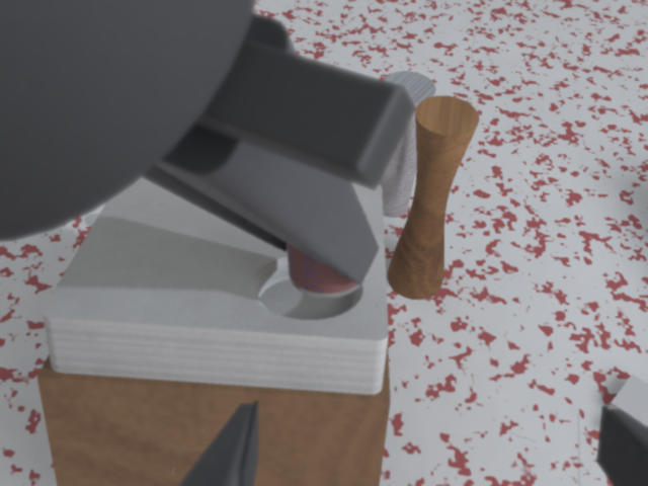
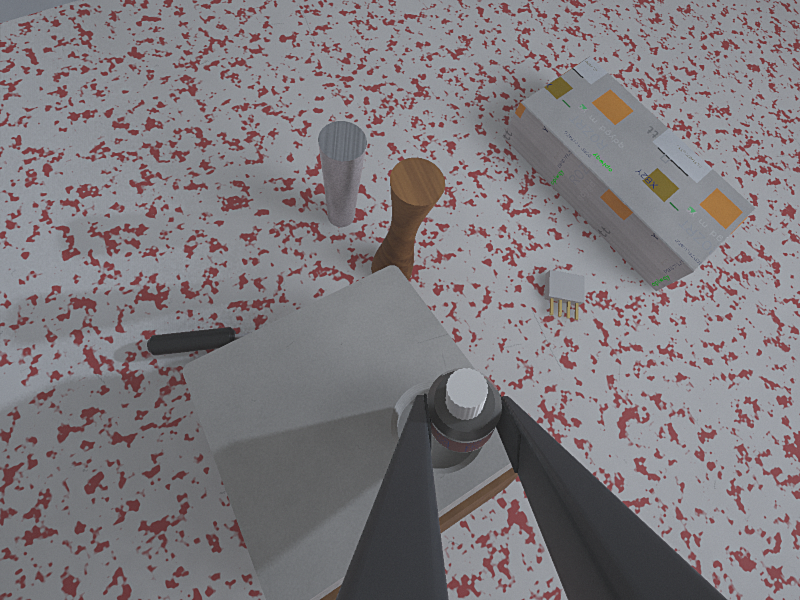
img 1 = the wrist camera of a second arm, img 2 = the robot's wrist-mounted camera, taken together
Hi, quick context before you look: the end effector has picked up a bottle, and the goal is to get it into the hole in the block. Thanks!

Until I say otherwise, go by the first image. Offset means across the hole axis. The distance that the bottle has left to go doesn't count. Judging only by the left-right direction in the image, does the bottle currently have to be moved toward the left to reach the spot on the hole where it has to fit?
Yes

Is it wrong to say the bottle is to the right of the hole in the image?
No

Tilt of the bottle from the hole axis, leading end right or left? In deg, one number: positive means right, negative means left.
5

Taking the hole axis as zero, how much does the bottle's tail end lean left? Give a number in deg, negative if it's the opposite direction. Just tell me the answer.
5

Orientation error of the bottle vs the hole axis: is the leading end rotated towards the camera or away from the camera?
away

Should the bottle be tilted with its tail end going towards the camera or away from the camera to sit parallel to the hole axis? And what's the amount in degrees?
away, 2°

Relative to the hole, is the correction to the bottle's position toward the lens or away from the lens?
Away from the lens

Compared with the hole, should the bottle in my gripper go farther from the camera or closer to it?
It should go farther from the camera.
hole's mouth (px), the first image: (307, 285)
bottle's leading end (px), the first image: (328, 279)
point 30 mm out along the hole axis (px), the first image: (312, 186)
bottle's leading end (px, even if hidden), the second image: (460, 419)
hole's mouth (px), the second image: (438, 424)
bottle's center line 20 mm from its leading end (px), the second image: (464, 401)
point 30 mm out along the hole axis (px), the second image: (445, 388)
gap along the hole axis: 5.0 mm
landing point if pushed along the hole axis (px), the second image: (459, 424)
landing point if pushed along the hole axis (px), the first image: (327, 294)

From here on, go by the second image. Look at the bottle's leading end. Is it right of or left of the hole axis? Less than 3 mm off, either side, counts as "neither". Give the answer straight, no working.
right
